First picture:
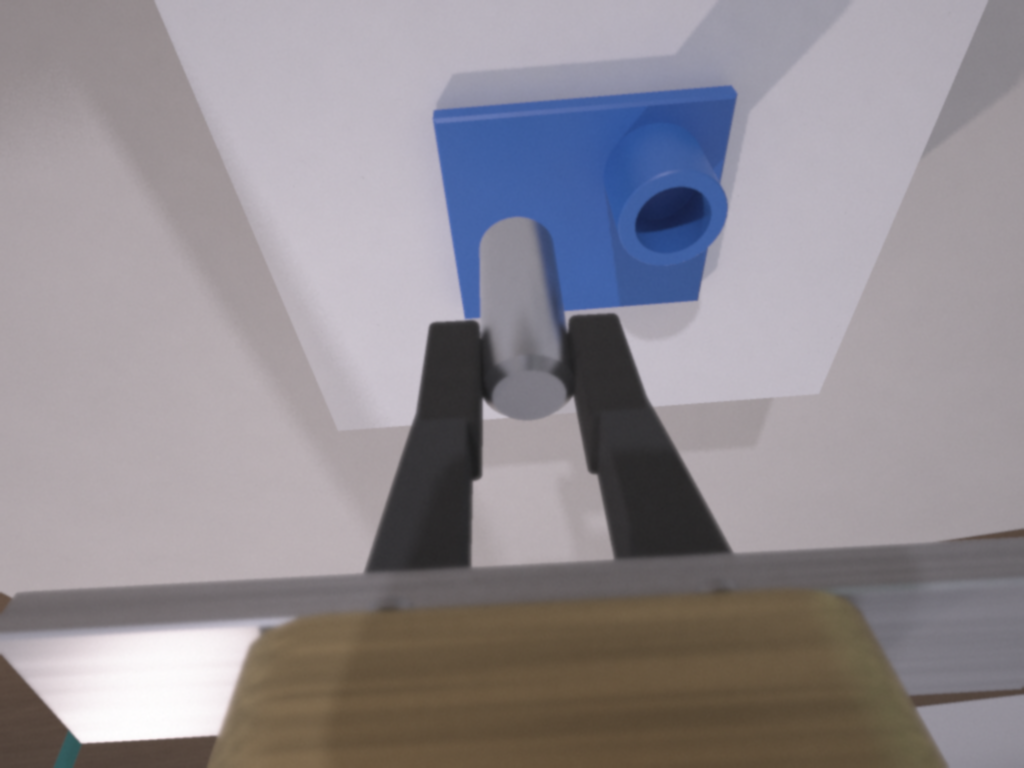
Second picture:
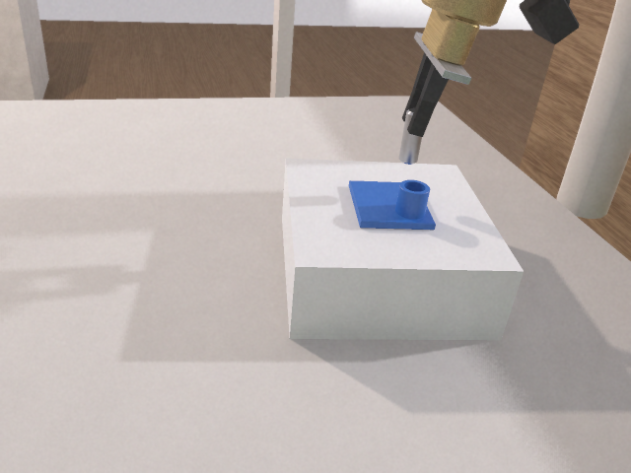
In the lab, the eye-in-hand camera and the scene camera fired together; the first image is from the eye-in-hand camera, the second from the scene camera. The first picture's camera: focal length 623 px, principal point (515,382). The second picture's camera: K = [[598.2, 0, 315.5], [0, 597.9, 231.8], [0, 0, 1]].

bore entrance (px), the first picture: (672,221)
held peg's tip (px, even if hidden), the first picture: (516,245)
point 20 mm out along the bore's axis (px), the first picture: (692,270)
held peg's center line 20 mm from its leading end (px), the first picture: (520,297)
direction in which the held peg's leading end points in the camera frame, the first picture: [-0.05, -0.72, 0.69]
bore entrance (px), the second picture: (414,186)
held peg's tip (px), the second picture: (407,161)
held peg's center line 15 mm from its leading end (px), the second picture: (410,146)
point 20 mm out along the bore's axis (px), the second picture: (418,166)
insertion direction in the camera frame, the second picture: [-0.08, 0.85, 0.53]
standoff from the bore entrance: 6 mm
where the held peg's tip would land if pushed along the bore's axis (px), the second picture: (406,167)
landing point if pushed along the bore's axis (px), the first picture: (515,230)

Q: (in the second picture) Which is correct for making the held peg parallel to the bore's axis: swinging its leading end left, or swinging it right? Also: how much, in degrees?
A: 0.0°

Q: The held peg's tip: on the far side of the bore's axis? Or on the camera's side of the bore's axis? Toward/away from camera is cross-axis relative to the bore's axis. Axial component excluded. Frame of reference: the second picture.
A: far side

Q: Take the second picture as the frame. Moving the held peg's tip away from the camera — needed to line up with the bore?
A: no

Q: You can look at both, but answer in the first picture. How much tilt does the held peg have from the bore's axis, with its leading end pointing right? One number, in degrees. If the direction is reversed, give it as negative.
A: 0.0
